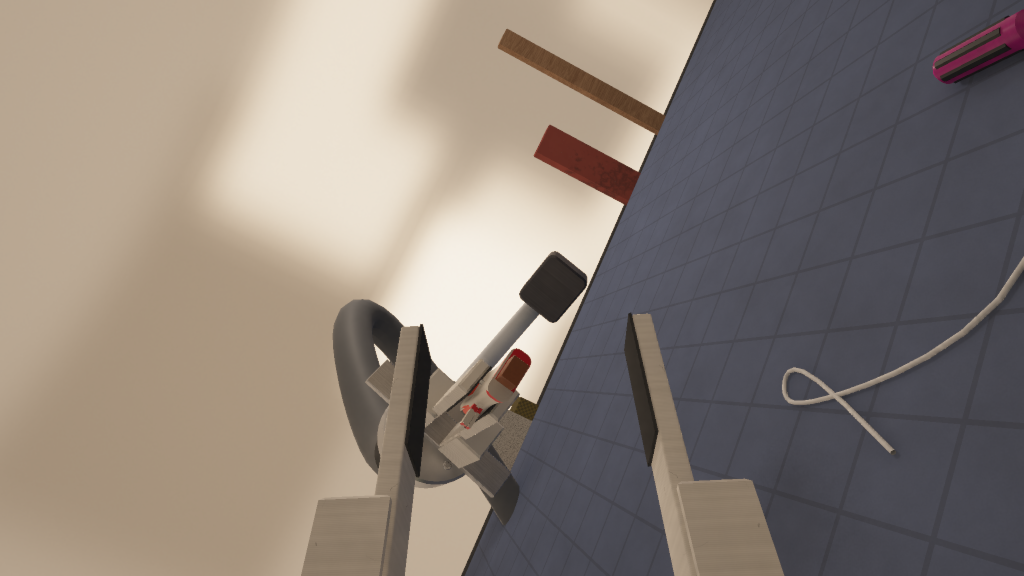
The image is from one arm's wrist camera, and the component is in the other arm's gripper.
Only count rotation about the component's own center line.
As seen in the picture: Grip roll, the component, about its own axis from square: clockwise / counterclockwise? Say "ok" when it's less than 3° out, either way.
counterclockwise
